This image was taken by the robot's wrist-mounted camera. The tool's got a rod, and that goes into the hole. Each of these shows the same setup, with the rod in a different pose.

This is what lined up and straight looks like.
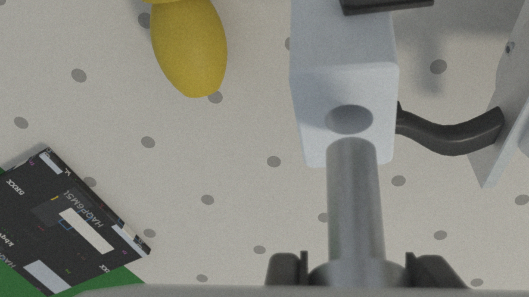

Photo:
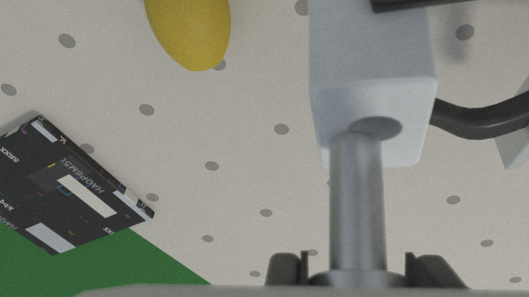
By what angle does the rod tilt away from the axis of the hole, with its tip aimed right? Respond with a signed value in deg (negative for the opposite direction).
1
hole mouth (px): (374, 129)
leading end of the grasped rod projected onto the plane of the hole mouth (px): (354, 141)
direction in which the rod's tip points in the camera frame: [0.04, -0.90, 0.43]
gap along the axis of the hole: 0.2 mm

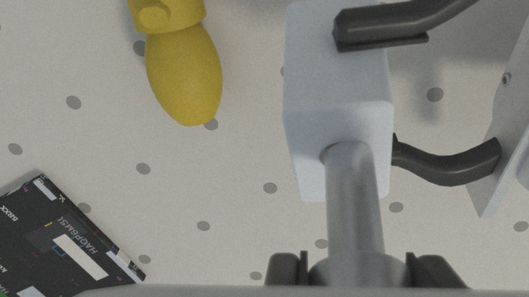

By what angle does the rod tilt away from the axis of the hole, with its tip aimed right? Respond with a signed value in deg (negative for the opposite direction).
-1
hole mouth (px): (343, 156)
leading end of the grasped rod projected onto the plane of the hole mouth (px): (348, 154)
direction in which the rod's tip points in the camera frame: [0.03, -0.77, 0.64]
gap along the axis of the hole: 0.5 mm

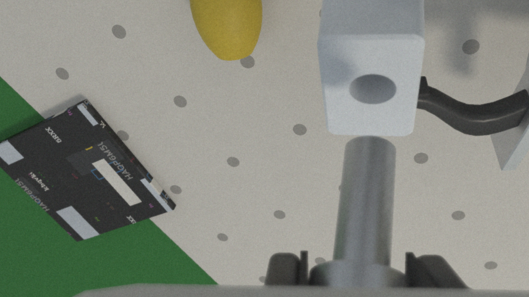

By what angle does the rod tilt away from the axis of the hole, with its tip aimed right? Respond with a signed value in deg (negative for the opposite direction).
2
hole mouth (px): (372, 89)
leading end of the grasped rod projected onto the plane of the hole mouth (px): (373, 85)
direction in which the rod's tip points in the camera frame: [0.16, -0.84, 0.51]
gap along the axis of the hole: 19.6 mm

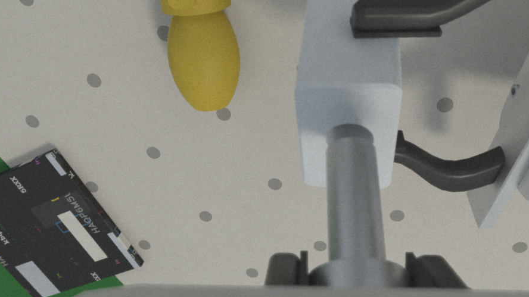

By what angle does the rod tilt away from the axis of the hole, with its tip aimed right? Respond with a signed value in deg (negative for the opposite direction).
-5
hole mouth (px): (349, 139)
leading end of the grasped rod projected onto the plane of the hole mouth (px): (351, 128)
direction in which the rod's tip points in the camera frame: [0.03, -0.82, 0.57]
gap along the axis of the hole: 7.1 mm

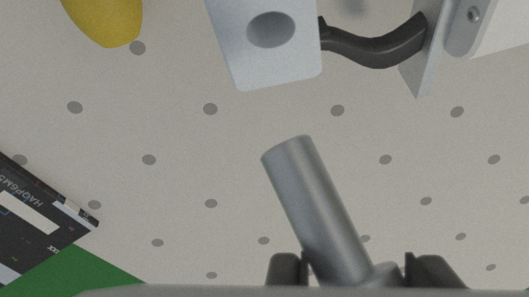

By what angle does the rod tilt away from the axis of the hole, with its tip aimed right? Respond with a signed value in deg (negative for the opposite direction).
-15
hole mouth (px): (270, 30)
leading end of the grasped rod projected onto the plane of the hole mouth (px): (265, 40)
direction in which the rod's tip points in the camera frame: [-0.43, -0.89, 0.15]
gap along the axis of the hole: 31.9 mm

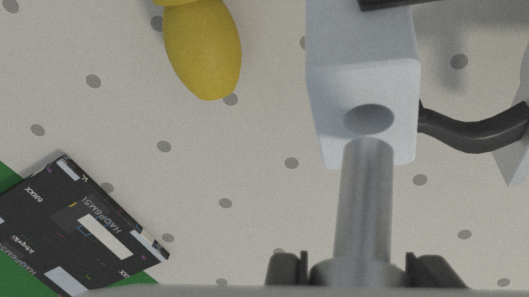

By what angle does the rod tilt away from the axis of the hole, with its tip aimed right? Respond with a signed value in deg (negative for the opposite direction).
7
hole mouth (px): (368, 120)
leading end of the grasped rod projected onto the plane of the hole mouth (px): (366, 128)
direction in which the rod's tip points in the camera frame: [0.15, -0.82, 0.55]
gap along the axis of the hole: 6.8 mm
